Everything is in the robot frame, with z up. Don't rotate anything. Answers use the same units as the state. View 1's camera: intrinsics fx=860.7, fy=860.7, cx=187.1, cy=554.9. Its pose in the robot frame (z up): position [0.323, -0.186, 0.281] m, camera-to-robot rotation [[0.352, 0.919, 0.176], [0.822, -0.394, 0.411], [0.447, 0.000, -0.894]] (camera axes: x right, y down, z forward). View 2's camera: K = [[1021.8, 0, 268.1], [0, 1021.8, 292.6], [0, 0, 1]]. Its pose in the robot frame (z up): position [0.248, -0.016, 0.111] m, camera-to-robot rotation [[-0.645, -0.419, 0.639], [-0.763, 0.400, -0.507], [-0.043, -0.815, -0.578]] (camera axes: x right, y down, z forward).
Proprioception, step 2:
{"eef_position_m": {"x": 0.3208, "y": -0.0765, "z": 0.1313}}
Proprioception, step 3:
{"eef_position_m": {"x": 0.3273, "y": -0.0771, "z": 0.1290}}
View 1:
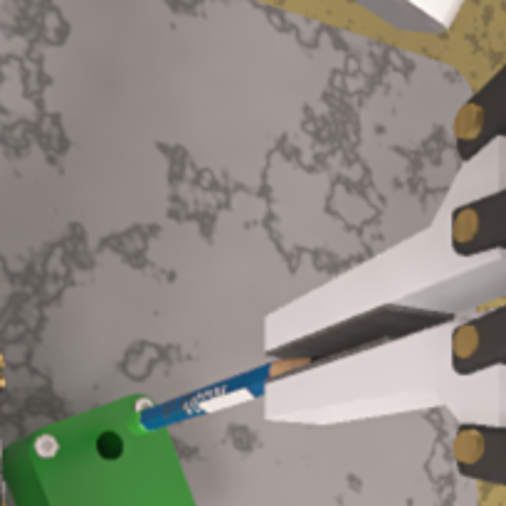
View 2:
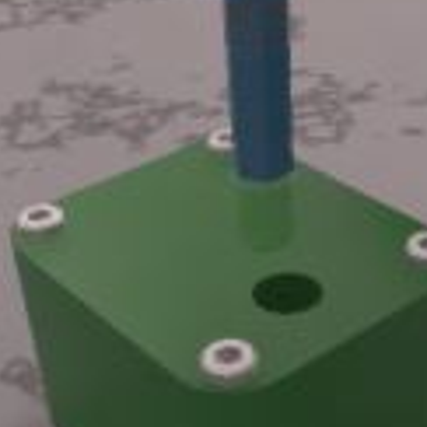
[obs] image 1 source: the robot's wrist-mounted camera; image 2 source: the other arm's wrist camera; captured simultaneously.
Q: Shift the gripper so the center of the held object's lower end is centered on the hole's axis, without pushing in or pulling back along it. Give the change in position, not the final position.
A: {"x": 0.0034, "y": -0.0056, "z": 0.0000}
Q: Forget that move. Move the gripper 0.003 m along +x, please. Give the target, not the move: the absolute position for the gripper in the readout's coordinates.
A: {"x": 0.3303, "y": -0.0771, "z": 0.1290}
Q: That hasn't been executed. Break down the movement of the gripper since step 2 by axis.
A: {"x": 0.0065, "y": -0.0006, "z": -0.0023}
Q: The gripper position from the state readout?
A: {"x": 0.3273, "y": -0.0771, "z": 0.1290}
